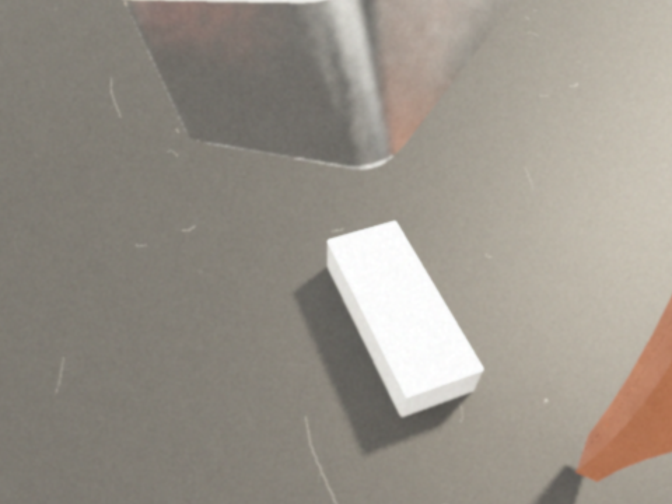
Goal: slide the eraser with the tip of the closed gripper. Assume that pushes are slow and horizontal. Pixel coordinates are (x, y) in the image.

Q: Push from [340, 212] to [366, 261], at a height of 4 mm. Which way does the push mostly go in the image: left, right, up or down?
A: down

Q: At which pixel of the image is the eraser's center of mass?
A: [398, 312]

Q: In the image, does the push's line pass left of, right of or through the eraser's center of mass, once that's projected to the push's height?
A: Through it

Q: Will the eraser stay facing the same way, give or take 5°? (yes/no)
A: yes
